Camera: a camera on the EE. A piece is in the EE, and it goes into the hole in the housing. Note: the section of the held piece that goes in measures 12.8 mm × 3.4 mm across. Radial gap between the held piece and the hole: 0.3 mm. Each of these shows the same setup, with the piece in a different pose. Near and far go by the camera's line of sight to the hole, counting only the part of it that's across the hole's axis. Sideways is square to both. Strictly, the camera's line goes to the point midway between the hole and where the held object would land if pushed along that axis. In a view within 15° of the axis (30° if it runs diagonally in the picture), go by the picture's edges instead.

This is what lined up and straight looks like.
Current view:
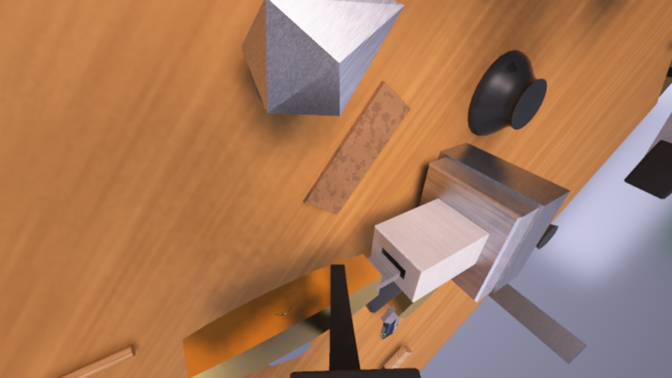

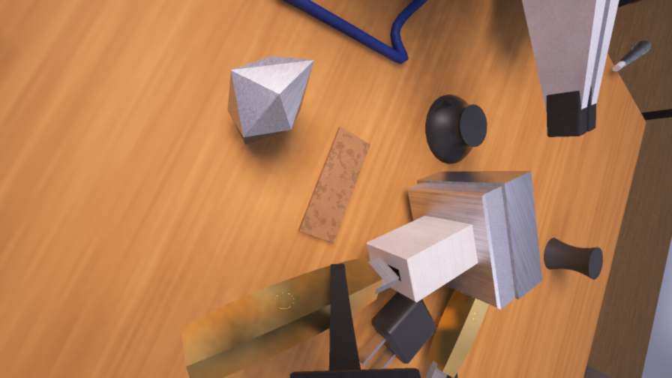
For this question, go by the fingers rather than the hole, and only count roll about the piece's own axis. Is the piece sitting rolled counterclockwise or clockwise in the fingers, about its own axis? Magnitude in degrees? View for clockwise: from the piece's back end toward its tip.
counterclockwise, 0.1°
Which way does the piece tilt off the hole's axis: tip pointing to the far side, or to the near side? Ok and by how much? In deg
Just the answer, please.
far side, 5.3°
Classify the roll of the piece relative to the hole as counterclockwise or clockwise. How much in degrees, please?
clockwise, 28.4°
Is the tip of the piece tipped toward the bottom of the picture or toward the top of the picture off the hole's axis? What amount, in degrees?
down, 3.9°
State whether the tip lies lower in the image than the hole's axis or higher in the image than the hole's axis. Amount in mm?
0.0 mm
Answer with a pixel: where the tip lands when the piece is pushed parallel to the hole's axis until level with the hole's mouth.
[393, 267]
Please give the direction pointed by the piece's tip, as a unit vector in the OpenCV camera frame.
[0.85, -0.18, 0.49]

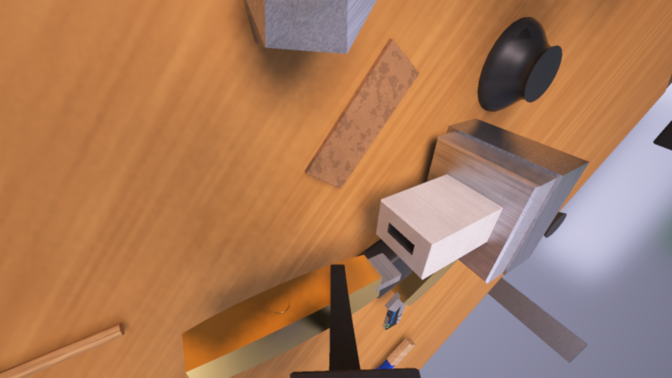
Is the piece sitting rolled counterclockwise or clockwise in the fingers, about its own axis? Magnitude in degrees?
0.0°
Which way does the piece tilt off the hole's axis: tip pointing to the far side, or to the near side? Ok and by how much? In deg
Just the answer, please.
near side, 1.7°
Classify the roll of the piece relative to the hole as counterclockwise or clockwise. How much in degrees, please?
0.0°
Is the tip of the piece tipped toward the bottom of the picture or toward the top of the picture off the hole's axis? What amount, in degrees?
down, 1.9°
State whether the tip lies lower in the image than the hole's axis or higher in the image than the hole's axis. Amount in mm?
lower, 8.1 mm
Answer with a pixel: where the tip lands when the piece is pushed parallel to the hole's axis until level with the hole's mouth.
[396, 262]
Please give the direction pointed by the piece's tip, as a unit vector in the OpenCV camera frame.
[0.88, -0.27, 0.40]

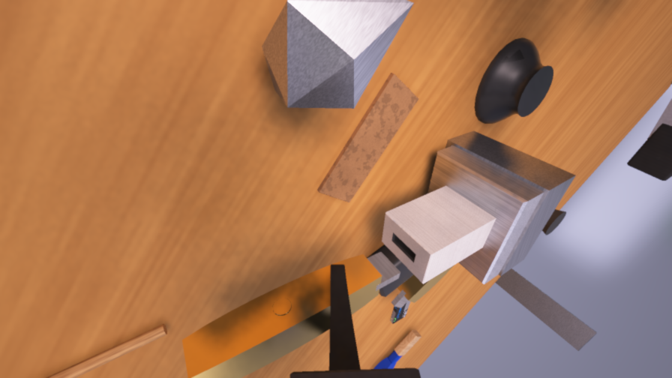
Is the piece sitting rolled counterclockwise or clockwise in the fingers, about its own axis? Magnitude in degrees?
clockwise, 0.3°
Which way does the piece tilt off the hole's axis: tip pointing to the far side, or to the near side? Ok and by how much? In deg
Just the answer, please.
far side, 2.2°
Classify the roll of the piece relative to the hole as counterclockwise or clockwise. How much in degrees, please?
counterclockwise, 0.3°
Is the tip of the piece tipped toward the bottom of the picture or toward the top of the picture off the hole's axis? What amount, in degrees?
down, 0.8°
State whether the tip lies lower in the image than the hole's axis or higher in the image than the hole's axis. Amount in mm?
lower, 3.7 mm
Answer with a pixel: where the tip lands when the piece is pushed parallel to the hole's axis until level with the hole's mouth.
[409, 253]
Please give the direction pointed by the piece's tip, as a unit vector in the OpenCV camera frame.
[0.86, -0.28, 0.43]

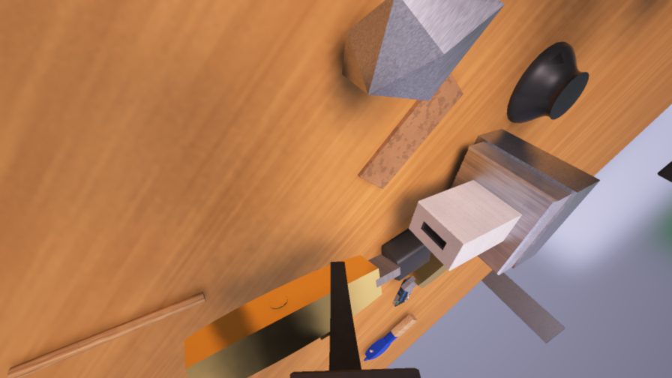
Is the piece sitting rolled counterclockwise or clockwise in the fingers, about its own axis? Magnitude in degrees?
counterclockwise, 19.3°
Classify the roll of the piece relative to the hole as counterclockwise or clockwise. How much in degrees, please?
counterclockwise, 25.0°
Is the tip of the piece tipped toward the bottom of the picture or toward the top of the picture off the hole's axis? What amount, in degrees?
up, 1.6°
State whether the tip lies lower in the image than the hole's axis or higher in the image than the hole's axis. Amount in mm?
lower, 3.1 mm
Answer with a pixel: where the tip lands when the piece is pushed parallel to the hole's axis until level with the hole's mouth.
[438, 240]
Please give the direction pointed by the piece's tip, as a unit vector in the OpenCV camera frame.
[0.86, -0.30, 0.42]

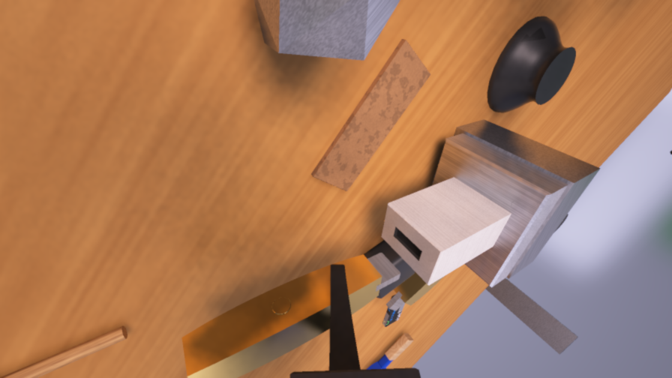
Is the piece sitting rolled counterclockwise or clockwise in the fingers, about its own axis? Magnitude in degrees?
0.0°
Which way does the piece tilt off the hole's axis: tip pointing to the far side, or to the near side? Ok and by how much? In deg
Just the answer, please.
near side, 0.2°
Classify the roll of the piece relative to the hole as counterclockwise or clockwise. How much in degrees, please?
counterclockwise, 2.0°
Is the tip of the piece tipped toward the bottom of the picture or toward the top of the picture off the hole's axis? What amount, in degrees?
down, 0.7°
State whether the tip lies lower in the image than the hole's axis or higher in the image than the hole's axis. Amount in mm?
lower, 4.7 mm
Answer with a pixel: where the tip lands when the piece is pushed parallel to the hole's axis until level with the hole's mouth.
[397, 261]
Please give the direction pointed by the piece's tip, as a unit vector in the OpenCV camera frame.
[0.86, -0.27, 0.43]

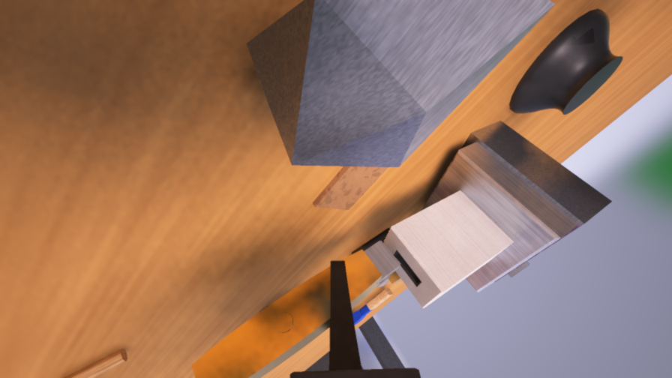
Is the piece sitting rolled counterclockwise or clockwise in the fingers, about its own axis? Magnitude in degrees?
clockwise, 15.3°
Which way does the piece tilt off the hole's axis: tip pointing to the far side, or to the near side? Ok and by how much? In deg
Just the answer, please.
near side, 6.6°
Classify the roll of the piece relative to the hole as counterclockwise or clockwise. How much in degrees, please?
counterclockwise, 0.9°
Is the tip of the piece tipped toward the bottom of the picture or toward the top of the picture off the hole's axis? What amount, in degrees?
up, 4.8°
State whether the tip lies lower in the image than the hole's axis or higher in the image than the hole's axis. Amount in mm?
higher, 8.0 mm
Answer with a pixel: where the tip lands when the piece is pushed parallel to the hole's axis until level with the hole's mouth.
[391, 252]
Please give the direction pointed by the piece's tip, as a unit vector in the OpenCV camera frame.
[0.82, -0.47, 0.32]

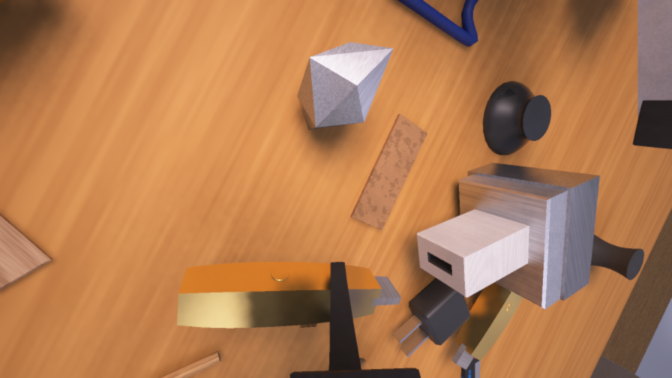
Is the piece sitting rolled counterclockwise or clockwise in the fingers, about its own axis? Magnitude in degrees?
counterclockwise, 12.7°
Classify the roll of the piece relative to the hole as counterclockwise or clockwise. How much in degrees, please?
clockwise, 10.4°
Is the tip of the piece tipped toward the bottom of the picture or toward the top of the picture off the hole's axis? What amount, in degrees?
down, 19.4°
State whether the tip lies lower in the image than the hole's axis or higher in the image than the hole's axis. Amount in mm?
lower, 1.6 mm
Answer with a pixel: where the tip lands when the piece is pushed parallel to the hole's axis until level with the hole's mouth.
[442, 265]
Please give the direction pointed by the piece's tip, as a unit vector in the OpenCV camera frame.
[0.93, 0.10, 0.34]
